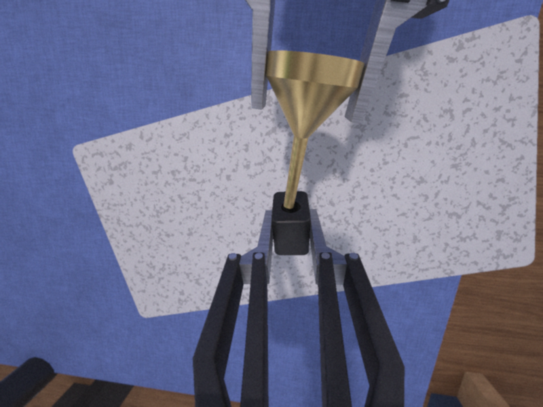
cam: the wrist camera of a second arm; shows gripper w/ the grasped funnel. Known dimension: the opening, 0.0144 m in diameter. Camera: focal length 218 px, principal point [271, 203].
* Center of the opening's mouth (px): [290, 206]
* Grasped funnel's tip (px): [288, 205]
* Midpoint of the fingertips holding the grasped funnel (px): [305, 113]
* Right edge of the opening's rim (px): [300, 206]
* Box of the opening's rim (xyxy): [281, 201, 300, 212]
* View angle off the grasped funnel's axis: 60°
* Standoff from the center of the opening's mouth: 6 mm
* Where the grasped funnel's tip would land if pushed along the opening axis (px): [288, 213]
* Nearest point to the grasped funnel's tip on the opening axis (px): [290, 199]
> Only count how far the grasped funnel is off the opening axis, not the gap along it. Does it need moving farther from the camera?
Yes.
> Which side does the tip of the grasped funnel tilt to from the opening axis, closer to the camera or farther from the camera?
Closer
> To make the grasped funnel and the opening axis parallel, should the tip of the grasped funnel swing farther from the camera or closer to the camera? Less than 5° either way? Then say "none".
Farther
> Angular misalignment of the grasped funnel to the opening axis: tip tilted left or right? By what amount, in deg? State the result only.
10° left
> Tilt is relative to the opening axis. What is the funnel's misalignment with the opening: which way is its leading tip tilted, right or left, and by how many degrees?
Left, 10 degrees
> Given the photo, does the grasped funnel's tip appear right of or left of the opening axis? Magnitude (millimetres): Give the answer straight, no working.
2 mm left
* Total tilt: 12°
